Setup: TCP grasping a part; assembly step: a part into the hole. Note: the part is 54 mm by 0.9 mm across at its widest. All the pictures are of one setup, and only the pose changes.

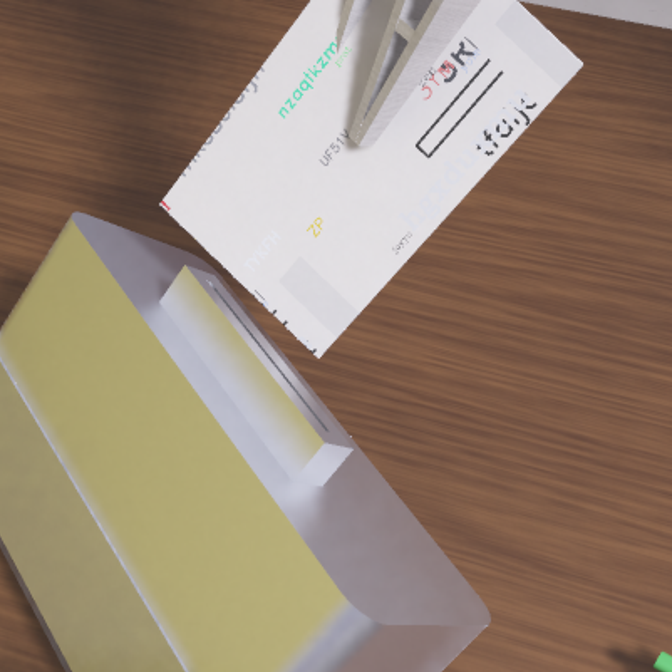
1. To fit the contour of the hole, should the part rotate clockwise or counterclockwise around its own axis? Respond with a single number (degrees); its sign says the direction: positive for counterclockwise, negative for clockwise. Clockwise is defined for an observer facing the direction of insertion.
-30

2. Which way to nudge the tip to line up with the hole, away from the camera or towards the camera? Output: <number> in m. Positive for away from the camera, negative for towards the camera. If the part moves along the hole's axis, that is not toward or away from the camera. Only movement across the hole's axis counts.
-0.0187

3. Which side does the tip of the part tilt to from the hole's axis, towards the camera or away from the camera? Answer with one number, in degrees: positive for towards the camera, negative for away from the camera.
-3

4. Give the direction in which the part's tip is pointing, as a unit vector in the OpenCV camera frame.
[-0.61, 0.65, 0.45]

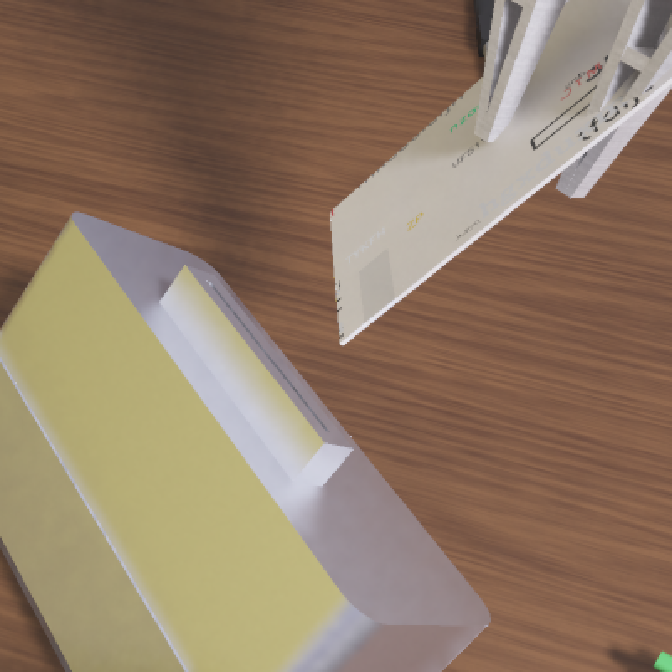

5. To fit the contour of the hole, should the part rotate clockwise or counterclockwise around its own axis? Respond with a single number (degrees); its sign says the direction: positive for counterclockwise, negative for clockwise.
29

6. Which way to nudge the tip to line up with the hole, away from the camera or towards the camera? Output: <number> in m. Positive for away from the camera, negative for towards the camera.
-0.0025

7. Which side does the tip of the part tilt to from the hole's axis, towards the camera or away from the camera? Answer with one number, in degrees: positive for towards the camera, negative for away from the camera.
-7

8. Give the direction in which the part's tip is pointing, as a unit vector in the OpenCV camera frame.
[-0.70, 0.51, 0.50]
